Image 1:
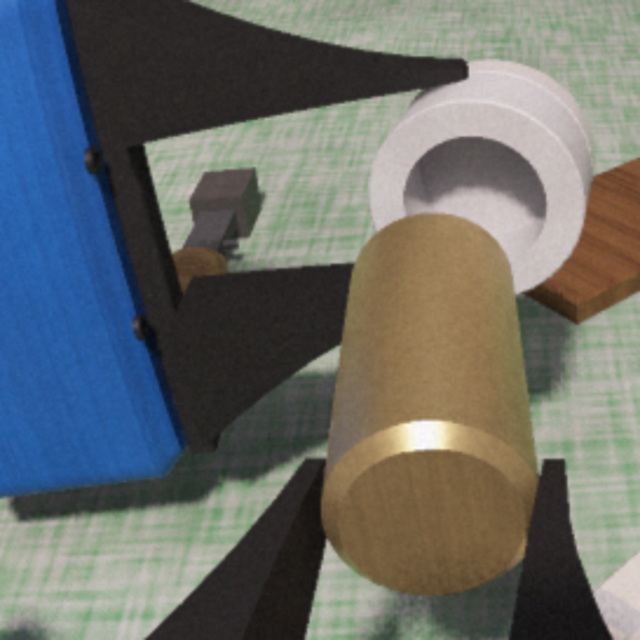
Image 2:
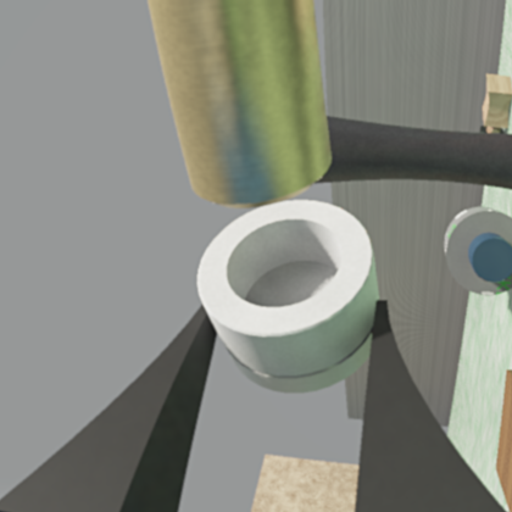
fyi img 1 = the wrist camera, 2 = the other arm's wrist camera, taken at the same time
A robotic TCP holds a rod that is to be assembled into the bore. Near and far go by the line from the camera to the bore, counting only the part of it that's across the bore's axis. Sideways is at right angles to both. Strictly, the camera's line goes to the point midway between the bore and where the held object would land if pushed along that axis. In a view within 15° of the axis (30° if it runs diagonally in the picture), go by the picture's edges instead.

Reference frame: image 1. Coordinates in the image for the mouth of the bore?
(474, 204)
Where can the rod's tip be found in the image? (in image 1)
(432, 281)
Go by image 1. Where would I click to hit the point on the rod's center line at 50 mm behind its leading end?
(431, 483)
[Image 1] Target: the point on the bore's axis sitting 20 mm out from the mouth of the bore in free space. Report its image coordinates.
(452, 257)
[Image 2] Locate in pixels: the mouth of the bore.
(283, 260)
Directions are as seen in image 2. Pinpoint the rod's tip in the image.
(262, 177)
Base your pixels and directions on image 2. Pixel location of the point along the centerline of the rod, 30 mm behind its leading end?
(232, 8)
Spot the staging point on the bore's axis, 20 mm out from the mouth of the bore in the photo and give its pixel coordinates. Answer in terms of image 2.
(261, 187)
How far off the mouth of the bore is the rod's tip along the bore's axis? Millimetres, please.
24.6 mm
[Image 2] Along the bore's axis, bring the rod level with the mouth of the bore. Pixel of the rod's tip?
(289, 269)
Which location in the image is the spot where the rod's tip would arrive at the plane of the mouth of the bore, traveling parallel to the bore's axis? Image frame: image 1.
(460, 214)
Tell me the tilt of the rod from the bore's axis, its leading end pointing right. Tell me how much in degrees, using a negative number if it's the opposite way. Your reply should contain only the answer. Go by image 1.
-9.8
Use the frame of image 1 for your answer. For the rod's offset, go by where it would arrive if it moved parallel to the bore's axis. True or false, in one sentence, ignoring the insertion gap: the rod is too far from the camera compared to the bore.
True, it is too far from the camera.
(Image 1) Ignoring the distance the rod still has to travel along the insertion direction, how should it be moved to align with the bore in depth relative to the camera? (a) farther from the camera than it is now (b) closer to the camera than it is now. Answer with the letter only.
b
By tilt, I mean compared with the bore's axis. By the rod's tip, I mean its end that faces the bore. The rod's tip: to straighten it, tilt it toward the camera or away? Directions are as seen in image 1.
Toward, by 4.9°.
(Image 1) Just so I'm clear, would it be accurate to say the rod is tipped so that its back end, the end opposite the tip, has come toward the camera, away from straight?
Yes
